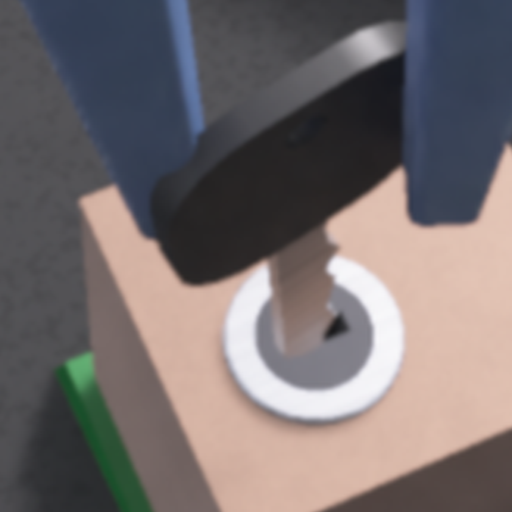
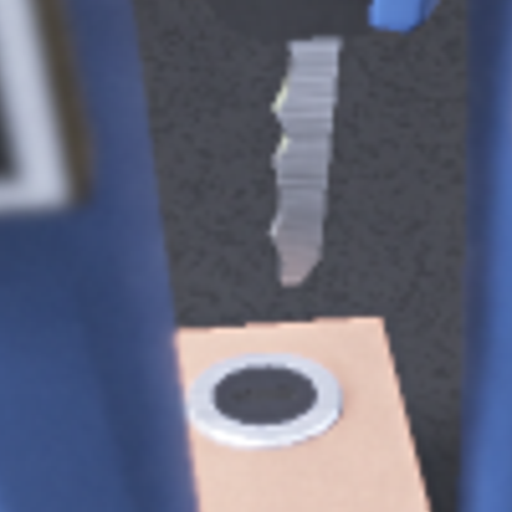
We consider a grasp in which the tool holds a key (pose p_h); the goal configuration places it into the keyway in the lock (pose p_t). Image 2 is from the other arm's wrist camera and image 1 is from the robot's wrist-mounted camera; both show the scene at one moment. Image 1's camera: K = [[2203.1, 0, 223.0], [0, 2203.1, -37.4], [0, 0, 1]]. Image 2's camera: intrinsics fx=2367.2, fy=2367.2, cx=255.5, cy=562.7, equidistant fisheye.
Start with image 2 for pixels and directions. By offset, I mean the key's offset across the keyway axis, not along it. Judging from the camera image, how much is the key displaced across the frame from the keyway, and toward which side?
3 mm toward the right
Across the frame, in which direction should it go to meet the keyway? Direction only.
left
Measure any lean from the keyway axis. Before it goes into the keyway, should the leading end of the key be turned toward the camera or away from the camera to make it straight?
away
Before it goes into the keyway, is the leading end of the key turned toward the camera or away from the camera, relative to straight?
toward
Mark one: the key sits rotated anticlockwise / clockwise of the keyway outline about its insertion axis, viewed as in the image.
anticlockwise
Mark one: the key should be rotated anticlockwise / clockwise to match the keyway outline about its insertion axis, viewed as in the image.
clockwise
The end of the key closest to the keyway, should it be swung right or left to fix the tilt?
It should be swung right.
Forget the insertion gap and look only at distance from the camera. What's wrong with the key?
Too far from the camera.
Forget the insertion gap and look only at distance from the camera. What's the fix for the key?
Move it toward the camera.
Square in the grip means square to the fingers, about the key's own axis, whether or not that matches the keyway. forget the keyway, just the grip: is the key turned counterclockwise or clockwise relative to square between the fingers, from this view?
counterclockwise
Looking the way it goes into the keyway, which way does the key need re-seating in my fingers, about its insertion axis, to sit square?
Clockwise
